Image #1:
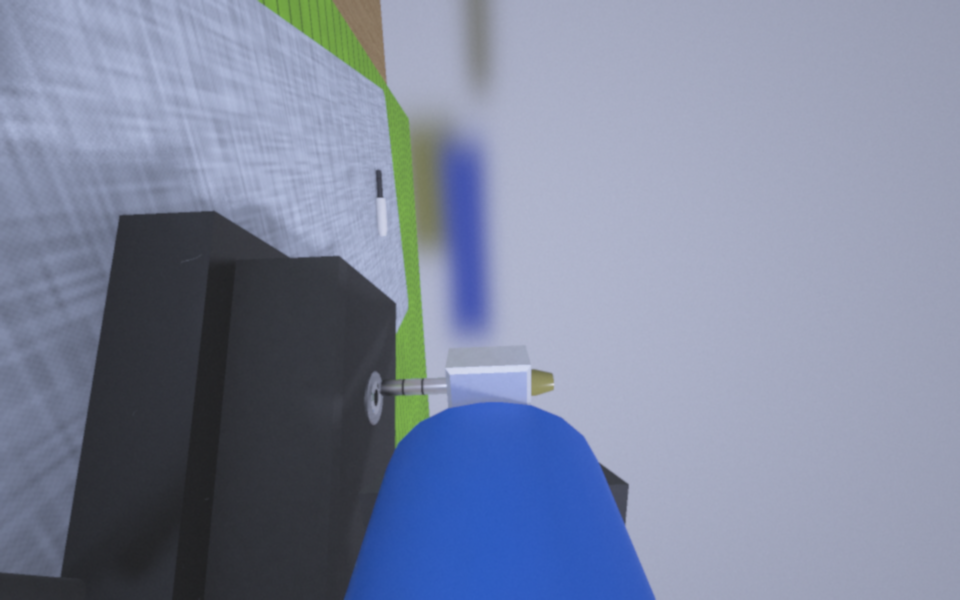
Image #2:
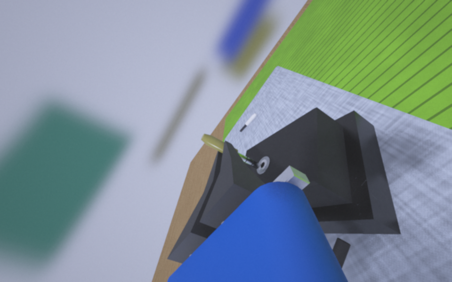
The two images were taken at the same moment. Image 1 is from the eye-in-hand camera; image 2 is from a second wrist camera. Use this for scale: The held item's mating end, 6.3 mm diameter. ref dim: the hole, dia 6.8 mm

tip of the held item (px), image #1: (380,388)
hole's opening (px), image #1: (376,397)
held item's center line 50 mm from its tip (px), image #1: (507,383)
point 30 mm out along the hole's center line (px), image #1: (451,394)
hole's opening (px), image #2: (262,164)
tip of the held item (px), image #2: (258,166)
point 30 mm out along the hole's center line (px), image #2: (239,152)
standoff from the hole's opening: 2.2 mm
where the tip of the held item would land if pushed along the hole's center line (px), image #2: (260,167)
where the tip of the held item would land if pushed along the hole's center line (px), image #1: (374,388)
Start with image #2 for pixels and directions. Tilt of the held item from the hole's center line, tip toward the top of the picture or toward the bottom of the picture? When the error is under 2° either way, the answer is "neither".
neither
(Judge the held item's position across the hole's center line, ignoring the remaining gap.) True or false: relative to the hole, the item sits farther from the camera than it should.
True
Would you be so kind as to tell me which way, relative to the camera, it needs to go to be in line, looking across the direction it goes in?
Toward the camera
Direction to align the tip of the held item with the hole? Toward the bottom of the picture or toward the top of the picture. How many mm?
up, 3.6 mm
